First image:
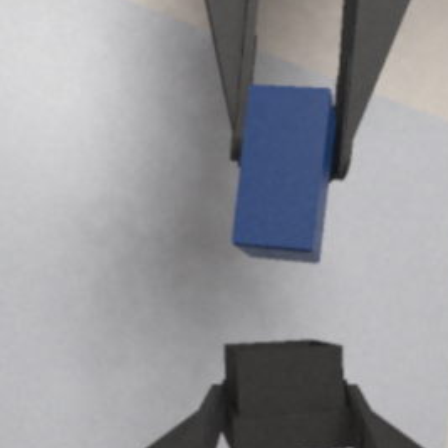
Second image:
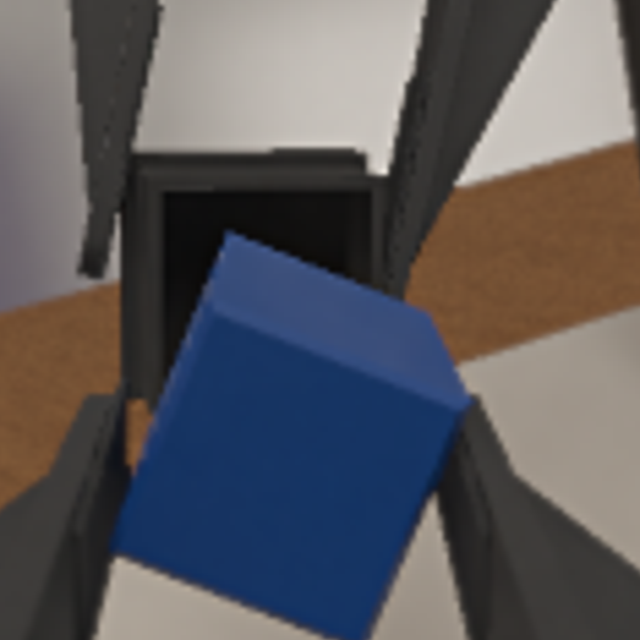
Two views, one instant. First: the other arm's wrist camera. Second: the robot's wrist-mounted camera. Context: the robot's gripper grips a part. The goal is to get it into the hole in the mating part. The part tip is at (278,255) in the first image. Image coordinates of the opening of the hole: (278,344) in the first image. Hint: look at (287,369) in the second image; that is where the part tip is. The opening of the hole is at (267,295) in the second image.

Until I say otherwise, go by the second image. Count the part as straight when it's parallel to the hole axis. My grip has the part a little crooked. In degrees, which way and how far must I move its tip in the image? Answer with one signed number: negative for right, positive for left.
9°
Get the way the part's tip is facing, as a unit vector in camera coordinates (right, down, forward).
[0.00, -0.13, 0.99]
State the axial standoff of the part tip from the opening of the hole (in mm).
22.5
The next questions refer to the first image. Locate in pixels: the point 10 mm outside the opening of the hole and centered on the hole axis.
(277,304)
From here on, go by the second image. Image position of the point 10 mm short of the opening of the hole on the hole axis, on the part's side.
(282,309)
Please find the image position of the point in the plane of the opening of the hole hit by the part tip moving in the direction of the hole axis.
(253,329)
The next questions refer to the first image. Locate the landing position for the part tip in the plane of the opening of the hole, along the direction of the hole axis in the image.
(281,343)
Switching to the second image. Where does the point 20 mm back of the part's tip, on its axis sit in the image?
(287,418)
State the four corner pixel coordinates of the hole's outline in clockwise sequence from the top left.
(160,190), (372,188), (370,396), (162,403)
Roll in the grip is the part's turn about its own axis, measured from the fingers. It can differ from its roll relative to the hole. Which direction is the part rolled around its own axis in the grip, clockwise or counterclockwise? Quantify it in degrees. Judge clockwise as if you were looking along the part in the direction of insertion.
22° clockwise
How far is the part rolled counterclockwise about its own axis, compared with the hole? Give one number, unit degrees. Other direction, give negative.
-22
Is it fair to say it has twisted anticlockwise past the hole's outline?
No
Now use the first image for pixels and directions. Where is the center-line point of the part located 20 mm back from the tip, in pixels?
(286,177)
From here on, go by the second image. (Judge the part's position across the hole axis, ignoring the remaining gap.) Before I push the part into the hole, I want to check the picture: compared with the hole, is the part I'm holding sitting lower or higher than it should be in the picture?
lower
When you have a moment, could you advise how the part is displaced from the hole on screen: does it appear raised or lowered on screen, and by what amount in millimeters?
Lowered, 3.6 mm
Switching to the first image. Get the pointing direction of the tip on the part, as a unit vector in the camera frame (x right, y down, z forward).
[-0.11, 0.99, -0.01]
